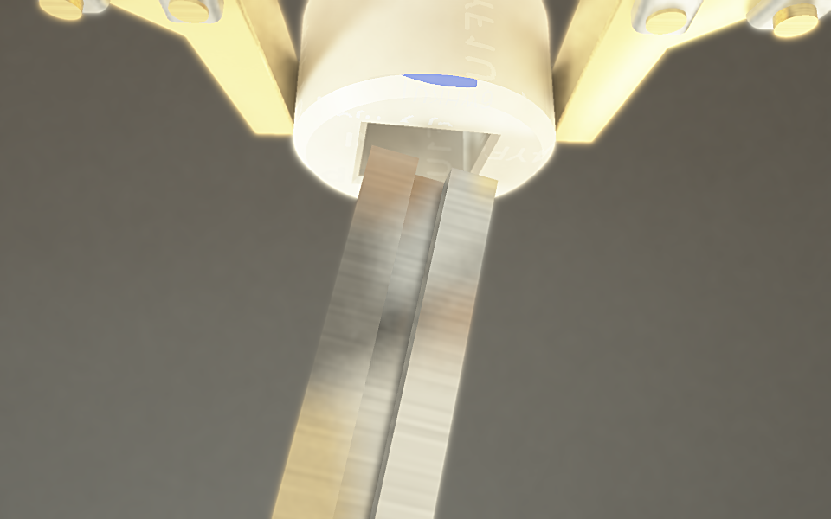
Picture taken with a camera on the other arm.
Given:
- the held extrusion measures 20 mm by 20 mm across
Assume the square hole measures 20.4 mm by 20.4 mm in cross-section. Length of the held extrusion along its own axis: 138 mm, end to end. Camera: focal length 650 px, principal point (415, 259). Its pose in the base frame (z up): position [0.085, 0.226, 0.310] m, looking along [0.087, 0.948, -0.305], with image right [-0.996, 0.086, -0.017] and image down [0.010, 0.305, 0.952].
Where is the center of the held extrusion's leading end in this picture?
(423, 189)

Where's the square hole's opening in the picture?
(420, 161)

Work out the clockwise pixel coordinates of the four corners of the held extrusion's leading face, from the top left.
(371, 145), (498, 180), (466, 225), (359, 196)

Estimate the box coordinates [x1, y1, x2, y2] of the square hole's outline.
[358, 126, 492, 189]

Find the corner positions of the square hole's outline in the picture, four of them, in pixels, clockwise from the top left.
(367, 126), (492, 137), (464, 189), (358, 181)

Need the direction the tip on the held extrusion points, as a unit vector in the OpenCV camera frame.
[0.21, -0.92, 0.33]

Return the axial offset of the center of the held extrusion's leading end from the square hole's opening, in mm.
7 mm

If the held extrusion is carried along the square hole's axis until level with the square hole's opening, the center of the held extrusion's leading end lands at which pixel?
(423, 151)

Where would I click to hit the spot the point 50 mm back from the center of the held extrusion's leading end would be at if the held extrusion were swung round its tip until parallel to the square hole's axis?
(421, 510)

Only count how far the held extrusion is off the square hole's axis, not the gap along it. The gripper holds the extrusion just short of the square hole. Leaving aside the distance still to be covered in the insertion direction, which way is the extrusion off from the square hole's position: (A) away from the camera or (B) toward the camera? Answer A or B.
B

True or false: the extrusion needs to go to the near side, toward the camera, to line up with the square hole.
False

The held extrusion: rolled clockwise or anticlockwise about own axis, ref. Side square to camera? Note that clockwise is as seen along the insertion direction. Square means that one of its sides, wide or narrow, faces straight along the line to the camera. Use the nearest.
Clockwise

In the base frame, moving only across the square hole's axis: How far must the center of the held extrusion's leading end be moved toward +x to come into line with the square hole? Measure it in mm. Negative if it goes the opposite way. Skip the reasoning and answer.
+1

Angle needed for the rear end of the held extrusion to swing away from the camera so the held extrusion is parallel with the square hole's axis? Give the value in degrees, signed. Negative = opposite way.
+1

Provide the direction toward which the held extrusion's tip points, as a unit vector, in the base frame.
[-0.19, 0.05, -0.98]

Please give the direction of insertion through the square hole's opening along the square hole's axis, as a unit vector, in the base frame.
[0.01, 0.02, -1.00]

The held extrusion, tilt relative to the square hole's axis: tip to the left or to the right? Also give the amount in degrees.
Right, 11 degrees

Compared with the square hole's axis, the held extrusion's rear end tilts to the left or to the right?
Left
